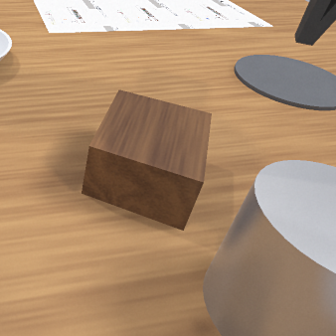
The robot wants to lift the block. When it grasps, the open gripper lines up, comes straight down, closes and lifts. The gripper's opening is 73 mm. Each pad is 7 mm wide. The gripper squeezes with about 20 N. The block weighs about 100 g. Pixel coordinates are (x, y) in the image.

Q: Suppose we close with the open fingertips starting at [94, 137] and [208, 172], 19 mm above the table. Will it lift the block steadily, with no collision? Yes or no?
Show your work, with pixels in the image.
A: Way in: clear.
The fingers overlap it by 20 mm from their tips.
Width at the pads: 61 mm
Once gripped, the pads press on it head-on.
Weight: about 100 g
Center of mass: [147, 152], 2 mm horizontally from the middle of where it's gripped
The pads can hold that.
Answer: Yes
